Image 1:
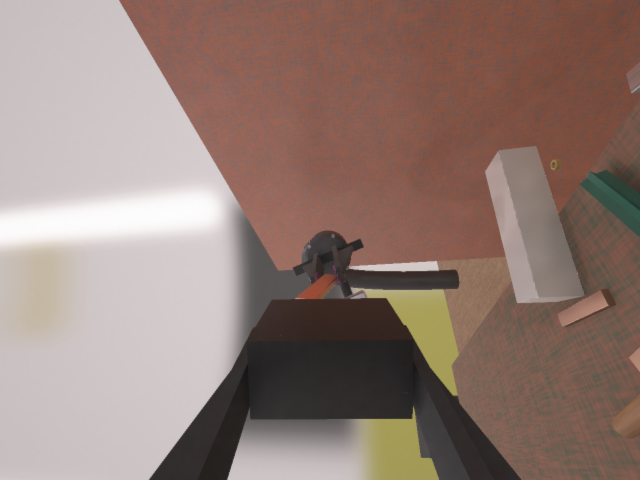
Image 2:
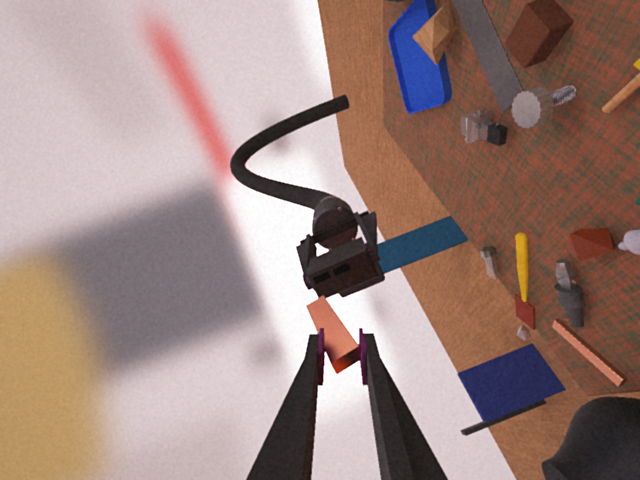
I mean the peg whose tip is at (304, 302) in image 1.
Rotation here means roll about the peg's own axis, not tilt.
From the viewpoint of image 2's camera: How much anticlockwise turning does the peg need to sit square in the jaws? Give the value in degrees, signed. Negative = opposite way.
-25
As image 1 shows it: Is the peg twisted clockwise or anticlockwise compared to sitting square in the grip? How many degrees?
clockwise, 25°
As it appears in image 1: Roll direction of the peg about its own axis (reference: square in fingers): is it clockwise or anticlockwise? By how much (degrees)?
clockwise, 25°
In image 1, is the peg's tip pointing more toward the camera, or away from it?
toward
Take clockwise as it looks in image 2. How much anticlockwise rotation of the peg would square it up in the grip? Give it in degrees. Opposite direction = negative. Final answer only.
-25
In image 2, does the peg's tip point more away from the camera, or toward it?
away
